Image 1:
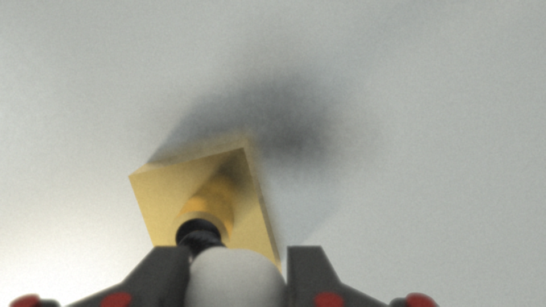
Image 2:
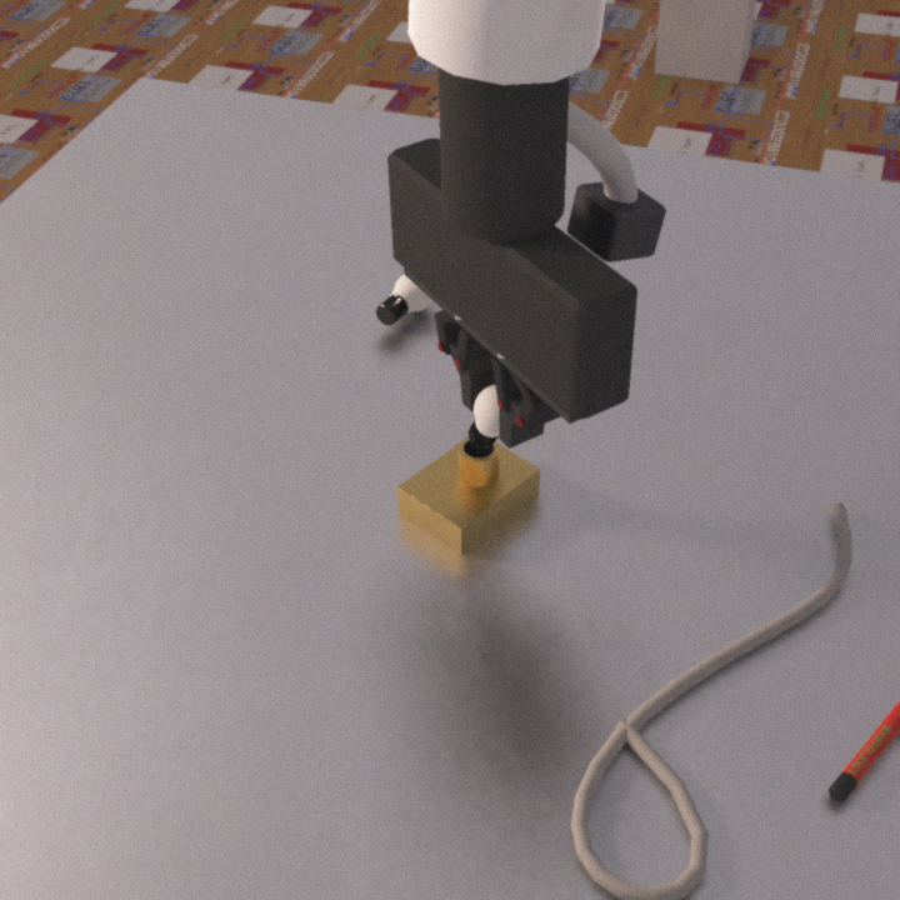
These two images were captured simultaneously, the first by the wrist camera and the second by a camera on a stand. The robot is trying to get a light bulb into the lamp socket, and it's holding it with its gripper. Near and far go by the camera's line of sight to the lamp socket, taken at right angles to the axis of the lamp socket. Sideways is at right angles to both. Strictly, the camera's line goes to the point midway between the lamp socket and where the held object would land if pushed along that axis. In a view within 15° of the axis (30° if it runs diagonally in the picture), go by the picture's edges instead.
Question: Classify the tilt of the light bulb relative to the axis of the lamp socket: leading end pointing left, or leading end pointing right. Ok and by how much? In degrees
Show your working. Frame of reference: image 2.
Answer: Leading end at [481, 435]
20 mm back along its center line: [493, 418]
If it were straight, that would be at [481, 403]
The difference has a component of 12.3 px right
At about 2.14 px/mm, that's 12.3 / 2.14 = 5.7 mm
Its back end leans asin(5.7 / 20) = 17° that way, so its leading end points left
Final answer: left, 17 degrees
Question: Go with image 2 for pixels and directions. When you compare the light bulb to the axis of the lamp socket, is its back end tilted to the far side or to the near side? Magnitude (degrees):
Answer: near side, 24 degrees
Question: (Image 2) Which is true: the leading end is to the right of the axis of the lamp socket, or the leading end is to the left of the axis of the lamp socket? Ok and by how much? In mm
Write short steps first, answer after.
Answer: Leading end at [481, 435], lamp socket at [478, 448]
Gap along the axis ≈ 8.5 mm
Pushed straight in, it lands at [481, 449]
Its miss has a component of 2.7 px right
Scale that way ≈ 2.07 px/mm
Offset = 2.7 / 2.07 = 1.3 mm
Final answer: right, 1.3 mm
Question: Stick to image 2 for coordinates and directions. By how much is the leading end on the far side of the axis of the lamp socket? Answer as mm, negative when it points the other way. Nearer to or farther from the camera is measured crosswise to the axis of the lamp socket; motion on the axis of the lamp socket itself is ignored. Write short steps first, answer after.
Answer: Image 2: leading end at [481, 435], lamp socket at [478, 448]
Image 1: leading end at [197, 251], lamp socket at [198, 239]
Let g be the gap along the axis, d the offset away from image 2's camera, and s the offset to the right in image 2
s ≈ 1.3 mm
In image 2 it looks 5.8 mm out along the axis: 0.75 g + 0.66 d = 5.8
In image 1 it looks 1.2 mm across the axis (right is positive): -0.99 d + 0.15 s = 1.2
Solving: g = 8.6 mm, d = -1.0 mm
Final answer: -1.0
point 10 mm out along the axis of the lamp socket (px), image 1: [191, 255]
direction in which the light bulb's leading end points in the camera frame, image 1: [-0.49, -0.16, 0.86]
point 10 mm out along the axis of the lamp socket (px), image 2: [478, 432]
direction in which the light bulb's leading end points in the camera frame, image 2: [-0.27, 0.40, 0.88]
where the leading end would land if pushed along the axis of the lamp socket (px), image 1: [203, 238]
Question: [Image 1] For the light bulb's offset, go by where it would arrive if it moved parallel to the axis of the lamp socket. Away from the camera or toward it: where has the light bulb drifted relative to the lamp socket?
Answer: Toward it
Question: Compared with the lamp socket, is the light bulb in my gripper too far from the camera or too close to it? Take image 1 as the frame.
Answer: It's too close to the camera.
